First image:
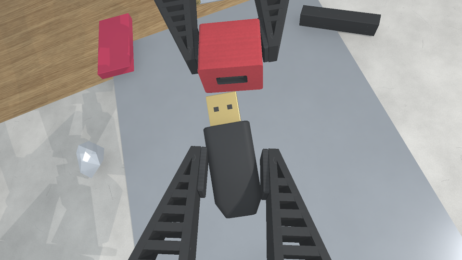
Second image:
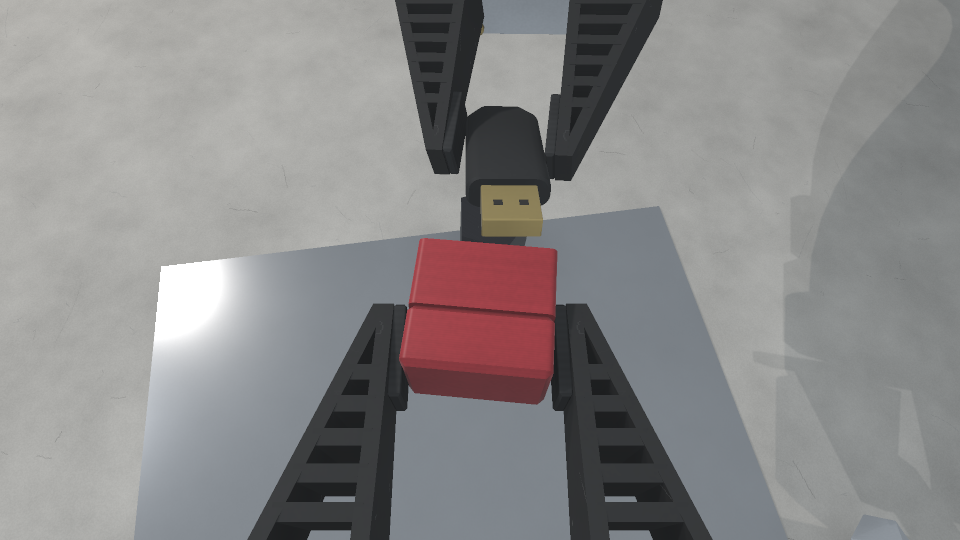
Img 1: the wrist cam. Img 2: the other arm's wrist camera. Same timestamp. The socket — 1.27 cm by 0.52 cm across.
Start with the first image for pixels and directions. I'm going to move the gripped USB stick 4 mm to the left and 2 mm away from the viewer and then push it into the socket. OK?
Not yet. That move goes the wrong way. Swing the gripped USB stick's back end 9 deg to the left and 18 deg toward the viewer, pivoting on its tip. Move the gripped USB stick 4 mm to the right and 2 mm away from the viewer. Then slide it straight in.
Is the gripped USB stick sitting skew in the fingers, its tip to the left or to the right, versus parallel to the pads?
Left
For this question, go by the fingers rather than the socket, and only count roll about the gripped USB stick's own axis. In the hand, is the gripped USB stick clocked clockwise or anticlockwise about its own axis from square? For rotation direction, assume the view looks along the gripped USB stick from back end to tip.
Anticlockwise
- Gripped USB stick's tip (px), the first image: x=221, y=94
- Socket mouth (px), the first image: x=232, y=80
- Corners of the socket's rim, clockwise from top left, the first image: x=215, y=77, x=247, y=75, x=247, y=82, x=217, y=84
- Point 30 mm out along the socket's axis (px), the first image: x=233, y=149
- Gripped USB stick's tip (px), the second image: x=512, y=228
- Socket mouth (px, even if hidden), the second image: x=487, y=266
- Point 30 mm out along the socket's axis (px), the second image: x=499, y=148
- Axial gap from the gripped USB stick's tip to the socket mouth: 8 mm
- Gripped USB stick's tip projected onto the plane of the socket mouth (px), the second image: x=509, y=262
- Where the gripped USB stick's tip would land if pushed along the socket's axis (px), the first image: x=221, y=77
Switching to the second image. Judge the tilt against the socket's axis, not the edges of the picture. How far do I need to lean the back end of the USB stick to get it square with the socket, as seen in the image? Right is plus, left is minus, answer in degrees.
6°
